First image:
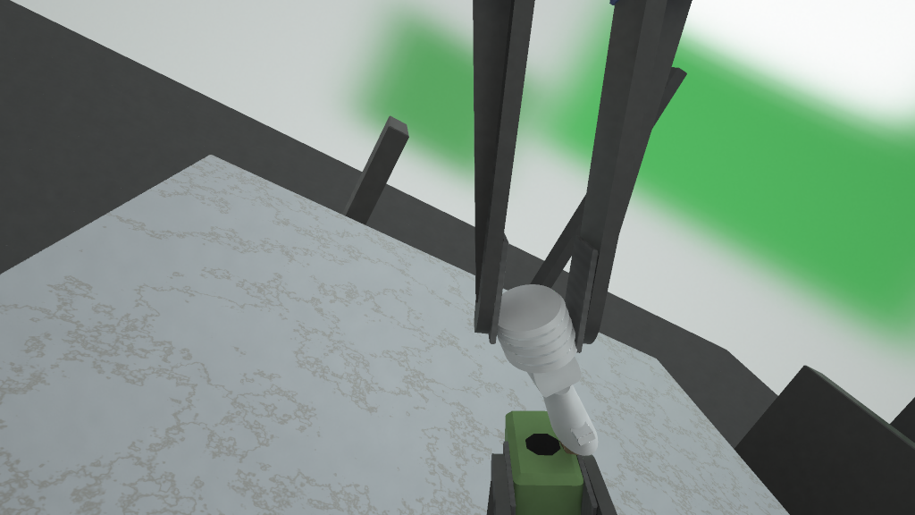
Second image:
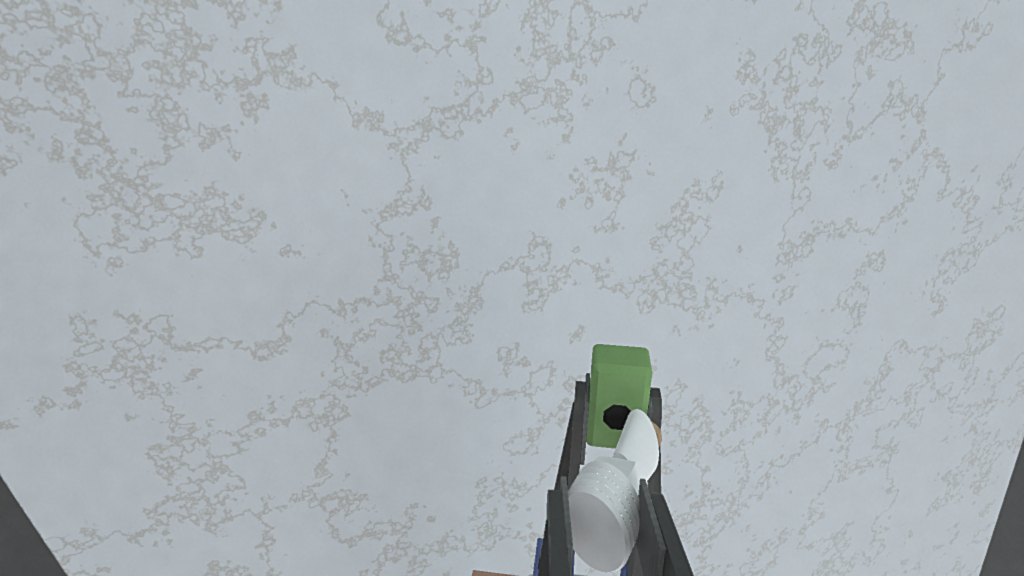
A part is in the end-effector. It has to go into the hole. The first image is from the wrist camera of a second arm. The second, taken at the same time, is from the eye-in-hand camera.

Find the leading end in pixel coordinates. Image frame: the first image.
[578, 442]

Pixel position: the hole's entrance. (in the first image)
[542, 444]

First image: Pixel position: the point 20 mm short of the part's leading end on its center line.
[557, 389]

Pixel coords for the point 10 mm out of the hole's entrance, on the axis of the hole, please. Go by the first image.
[544, 416]

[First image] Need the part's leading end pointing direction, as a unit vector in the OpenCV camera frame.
[0.37, 0.87, 0.32]

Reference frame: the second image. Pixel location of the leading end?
[647, 432]

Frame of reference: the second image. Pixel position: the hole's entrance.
[618, 417]

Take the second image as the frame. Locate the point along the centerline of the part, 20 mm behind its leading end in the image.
[628, 468]

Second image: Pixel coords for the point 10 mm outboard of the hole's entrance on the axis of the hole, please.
[619, 435]

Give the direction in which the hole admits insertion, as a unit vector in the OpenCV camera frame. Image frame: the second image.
[0.13, -0.38, 0.91]

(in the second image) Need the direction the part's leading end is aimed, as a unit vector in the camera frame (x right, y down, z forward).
[0.49, -0.38, 0.78]

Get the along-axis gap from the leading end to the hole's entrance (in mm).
2.9

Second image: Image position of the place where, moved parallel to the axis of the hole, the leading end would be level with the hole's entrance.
[647, 427]

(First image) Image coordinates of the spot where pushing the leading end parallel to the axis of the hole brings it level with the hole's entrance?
[577, 450]

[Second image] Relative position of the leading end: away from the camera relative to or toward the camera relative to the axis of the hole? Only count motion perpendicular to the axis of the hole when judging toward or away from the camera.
away

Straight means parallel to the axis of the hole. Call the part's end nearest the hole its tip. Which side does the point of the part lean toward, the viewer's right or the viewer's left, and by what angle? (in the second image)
The viewer's right, 22°

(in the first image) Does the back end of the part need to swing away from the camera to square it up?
Yes
